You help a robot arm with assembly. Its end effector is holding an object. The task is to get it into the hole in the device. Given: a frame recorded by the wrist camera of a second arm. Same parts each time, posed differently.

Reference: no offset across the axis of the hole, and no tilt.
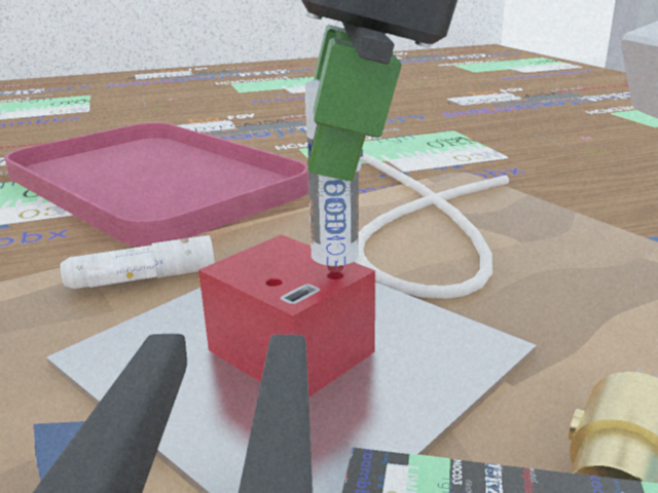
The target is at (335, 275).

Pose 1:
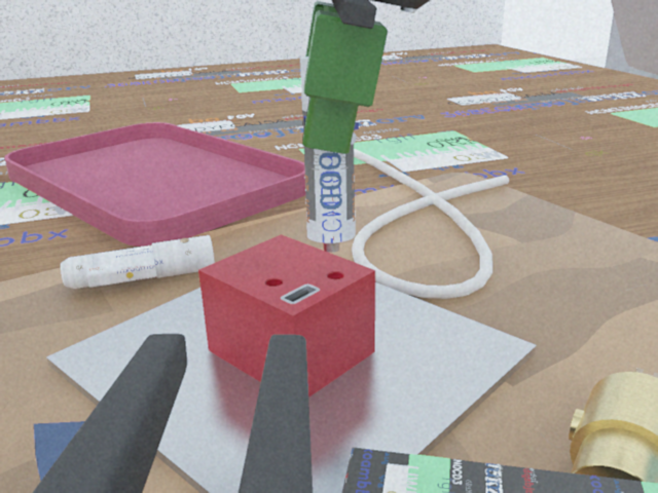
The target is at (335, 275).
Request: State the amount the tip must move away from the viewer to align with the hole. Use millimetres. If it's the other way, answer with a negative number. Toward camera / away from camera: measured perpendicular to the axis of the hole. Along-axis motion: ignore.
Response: -0.2
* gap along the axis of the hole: 11.0 mm

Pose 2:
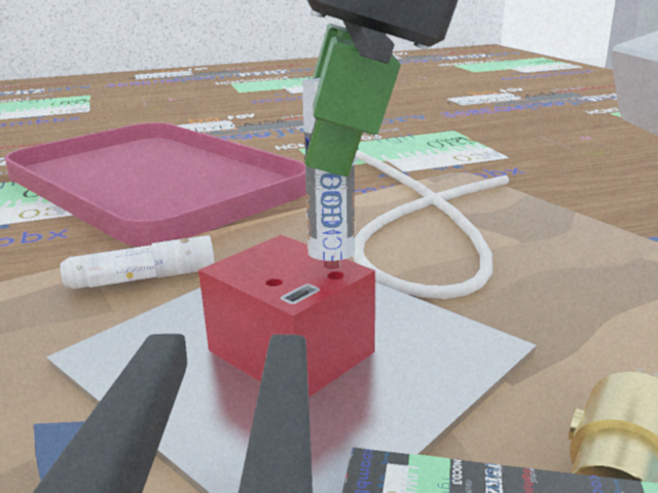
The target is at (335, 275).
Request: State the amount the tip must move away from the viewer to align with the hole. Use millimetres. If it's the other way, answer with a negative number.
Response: -2.1
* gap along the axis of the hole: 2.9 mm

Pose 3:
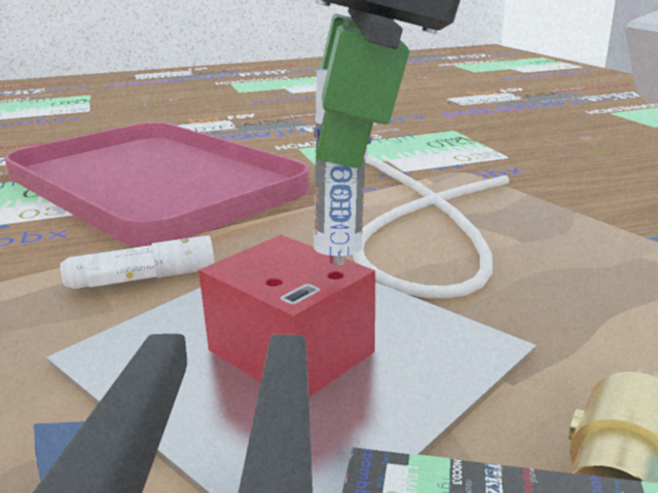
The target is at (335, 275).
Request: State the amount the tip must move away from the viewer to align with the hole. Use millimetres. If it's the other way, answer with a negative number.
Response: 1.9
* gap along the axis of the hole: 6.6 mm

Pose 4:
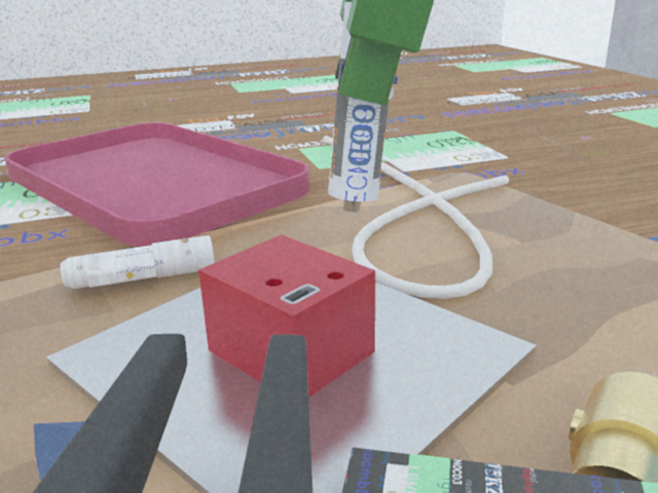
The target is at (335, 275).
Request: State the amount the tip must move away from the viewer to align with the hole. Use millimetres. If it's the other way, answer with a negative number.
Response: 2.7
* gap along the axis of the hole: 28.3 mm

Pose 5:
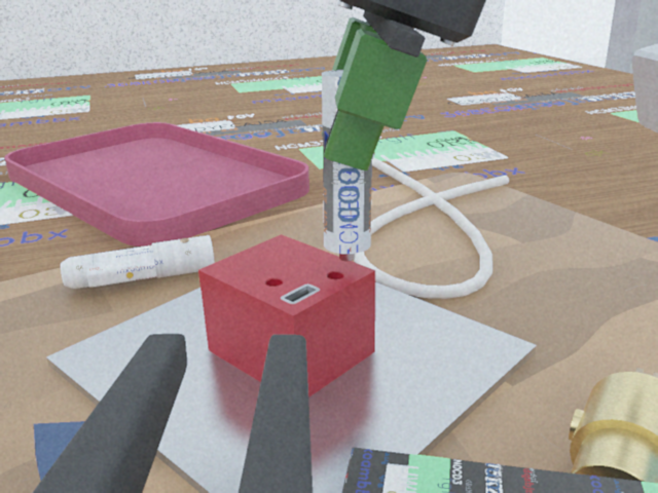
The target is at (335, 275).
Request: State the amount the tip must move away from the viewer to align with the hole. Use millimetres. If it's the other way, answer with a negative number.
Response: -4.6
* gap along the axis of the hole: 5.0 mm

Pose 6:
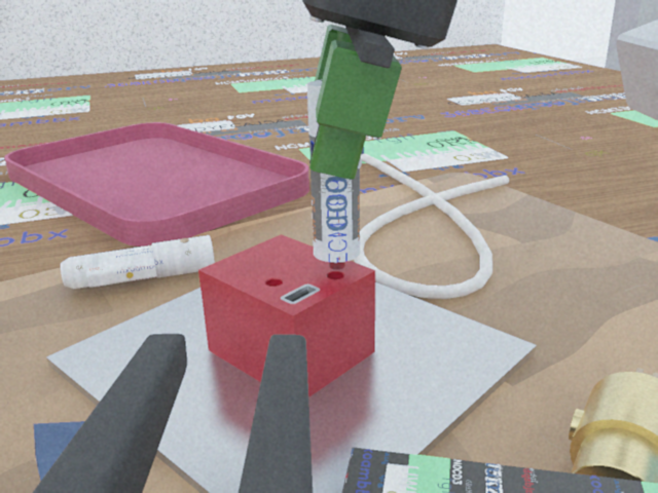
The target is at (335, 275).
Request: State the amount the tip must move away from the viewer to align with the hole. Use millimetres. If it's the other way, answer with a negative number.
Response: -3.6
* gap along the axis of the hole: 2.0 mm

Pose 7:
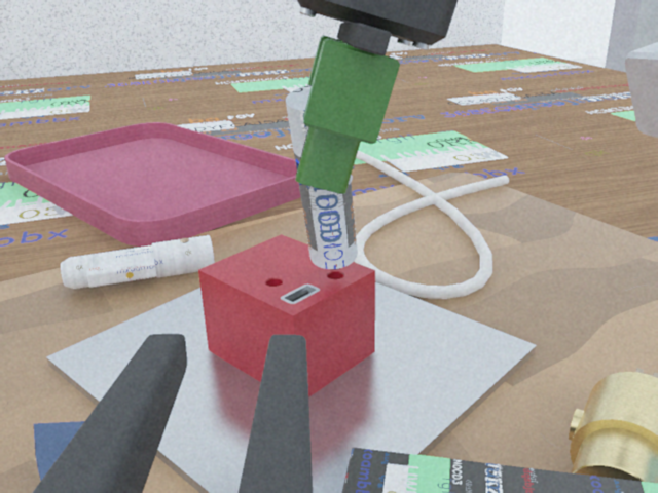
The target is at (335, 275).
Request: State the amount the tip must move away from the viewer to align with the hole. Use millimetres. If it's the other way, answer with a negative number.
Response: -0.1
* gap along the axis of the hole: 4.4 mm
